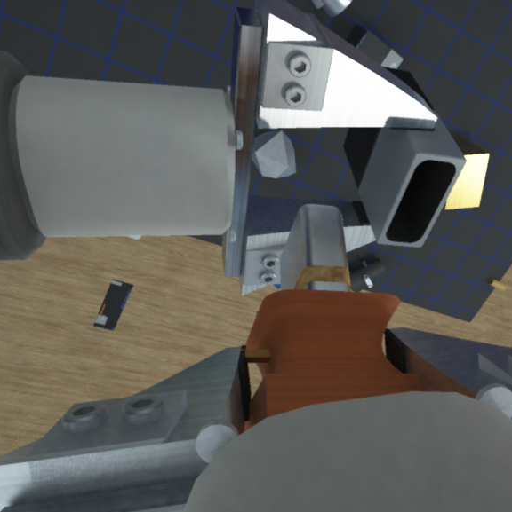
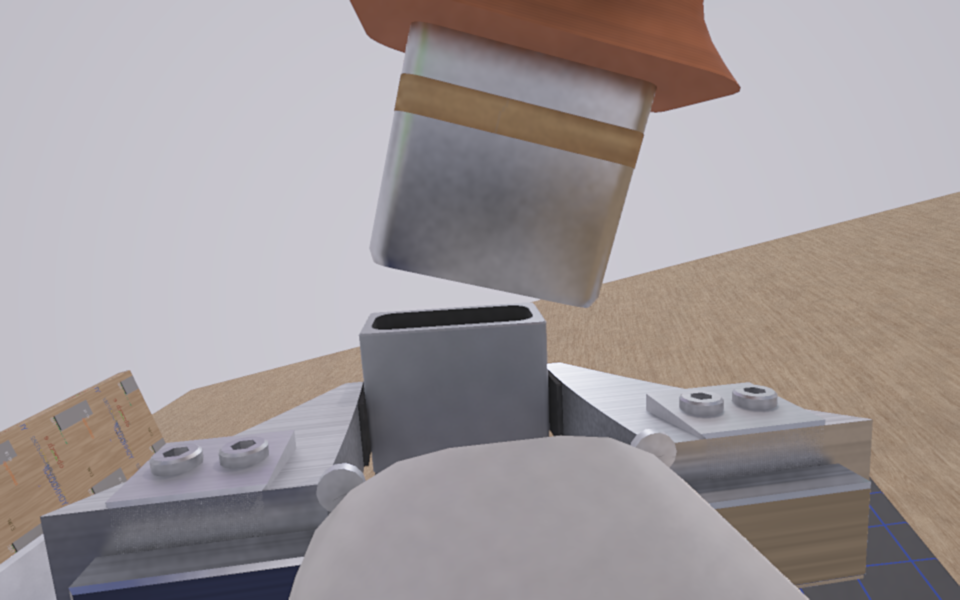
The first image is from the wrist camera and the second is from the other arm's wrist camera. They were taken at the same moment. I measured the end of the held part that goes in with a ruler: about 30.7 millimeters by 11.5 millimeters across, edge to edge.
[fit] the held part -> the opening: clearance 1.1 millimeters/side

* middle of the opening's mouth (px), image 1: (419, 204)
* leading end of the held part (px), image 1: (308, 235)
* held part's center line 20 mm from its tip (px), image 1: (313, 299)
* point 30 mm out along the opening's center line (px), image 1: (451, 271)
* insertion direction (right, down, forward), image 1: [-0.16, -0.71, 0.69]
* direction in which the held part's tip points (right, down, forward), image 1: [-0.08, -0.87, 0.48]
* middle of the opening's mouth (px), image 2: (452, 316)
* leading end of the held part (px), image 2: (481, 279)
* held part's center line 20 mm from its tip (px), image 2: (516, 129)
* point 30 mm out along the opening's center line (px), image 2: (442, 168)
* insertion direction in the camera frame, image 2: [0.05, 0.97, 0.22]
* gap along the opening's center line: 14.7 mm
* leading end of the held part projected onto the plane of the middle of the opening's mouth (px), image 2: (487, 381)
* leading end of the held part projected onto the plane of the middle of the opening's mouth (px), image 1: (301, 202)

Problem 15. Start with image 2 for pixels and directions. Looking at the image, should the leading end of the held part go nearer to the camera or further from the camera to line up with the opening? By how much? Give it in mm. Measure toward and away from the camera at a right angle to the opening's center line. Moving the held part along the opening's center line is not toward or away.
37.7 mm further

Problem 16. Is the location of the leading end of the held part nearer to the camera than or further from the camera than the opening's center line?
nearer

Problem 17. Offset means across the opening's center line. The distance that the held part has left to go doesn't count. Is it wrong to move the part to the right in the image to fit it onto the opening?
Yes

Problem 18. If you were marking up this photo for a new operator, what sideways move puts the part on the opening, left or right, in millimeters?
Left, 5.2 mm

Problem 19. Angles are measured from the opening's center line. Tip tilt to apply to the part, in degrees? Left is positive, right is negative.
-15.9°

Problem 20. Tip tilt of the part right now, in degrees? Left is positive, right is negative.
+15.9°

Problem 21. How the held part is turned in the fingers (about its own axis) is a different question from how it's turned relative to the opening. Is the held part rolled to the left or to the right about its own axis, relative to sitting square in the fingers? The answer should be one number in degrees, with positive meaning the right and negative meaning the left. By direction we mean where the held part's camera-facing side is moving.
-13.4

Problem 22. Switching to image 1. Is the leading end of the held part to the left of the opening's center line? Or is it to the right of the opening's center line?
left

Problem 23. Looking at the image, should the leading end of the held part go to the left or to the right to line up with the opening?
right

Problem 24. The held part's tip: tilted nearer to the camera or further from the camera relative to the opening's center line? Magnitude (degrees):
13.3 deg nearer
